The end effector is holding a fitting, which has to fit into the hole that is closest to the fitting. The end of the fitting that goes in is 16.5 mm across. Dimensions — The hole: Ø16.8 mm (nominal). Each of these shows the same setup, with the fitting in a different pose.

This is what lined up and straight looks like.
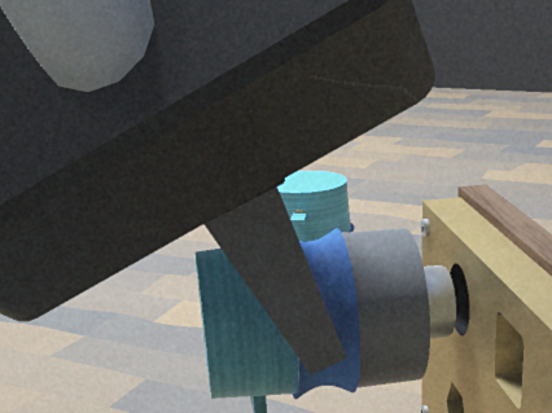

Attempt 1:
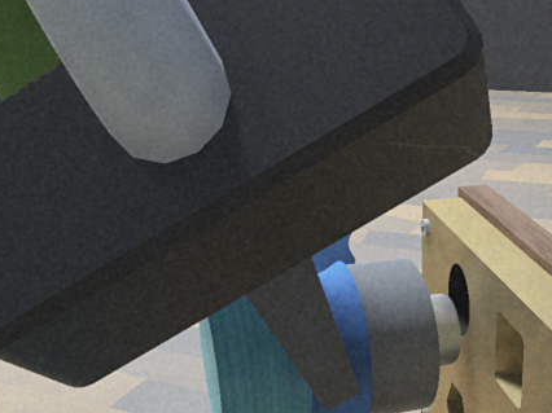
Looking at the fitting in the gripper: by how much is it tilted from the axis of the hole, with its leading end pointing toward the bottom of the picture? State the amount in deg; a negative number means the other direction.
-2

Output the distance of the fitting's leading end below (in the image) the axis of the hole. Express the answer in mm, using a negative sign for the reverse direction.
+6

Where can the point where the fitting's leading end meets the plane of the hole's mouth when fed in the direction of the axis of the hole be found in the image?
(459, 327)

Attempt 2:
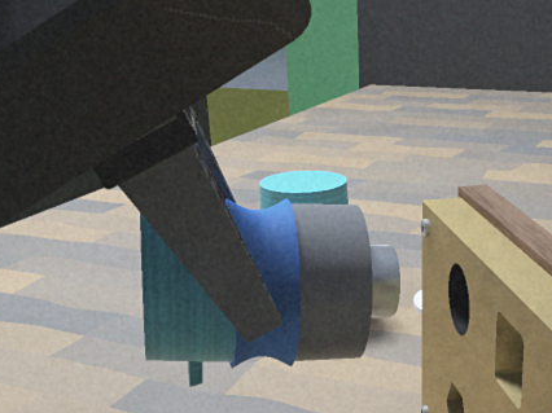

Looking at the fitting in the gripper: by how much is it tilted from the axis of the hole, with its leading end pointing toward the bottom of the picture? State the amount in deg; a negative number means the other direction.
+4

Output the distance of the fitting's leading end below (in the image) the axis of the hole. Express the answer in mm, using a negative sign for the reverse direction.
-6

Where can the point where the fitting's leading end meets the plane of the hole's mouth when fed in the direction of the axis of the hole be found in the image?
(454, 275)
